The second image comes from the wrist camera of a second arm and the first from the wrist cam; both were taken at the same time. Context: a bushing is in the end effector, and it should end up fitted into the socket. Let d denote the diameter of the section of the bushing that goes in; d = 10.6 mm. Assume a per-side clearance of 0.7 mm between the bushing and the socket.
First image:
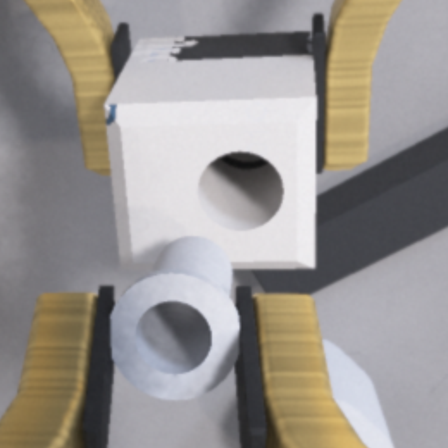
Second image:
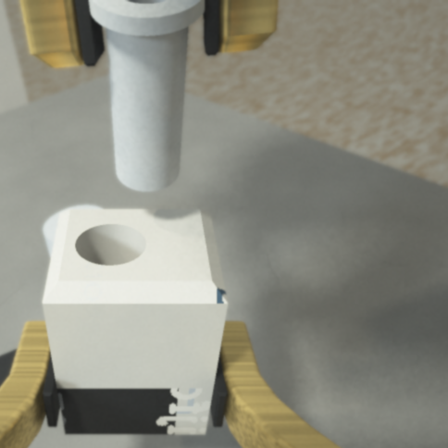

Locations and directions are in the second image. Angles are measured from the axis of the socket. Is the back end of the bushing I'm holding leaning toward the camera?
Yes.
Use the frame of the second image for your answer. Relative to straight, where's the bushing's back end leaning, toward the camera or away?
It's leaning toward the camera.
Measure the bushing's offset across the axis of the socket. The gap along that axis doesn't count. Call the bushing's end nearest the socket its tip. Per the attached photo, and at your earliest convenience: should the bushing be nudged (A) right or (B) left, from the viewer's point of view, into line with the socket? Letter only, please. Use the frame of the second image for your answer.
B
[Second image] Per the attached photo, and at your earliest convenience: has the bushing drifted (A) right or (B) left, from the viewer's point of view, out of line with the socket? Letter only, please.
A
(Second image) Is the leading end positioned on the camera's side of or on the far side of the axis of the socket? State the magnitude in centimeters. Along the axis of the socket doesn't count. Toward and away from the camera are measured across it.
Far side, 0.77 cm
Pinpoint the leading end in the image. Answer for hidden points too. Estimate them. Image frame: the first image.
[192, 274]
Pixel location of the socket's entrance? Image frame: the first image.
[240, 191]
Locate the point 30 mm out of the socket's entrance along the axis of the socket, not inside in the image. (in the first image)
[228, 298]
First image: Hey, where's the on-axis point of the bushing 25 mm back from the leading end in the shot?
[175, 330]
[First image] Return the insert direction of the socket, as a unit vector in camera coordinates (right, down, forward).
[0.14, -0.49, 0.86]
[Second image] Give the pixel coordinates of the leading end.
[147, 169]
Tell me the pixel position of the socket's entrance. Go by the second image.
[110, 243]
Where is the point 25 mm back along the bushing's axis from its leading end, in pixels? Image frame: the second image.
[147, 7]
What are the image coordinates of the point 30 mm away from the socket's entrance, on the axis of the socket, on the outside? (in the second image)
[102, 45]
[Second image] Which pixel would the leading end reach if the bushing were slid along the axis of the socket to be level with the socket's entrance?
[146, 218]
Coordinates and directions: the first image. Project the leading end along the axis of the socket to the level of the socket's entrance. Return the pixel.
[198, 243]
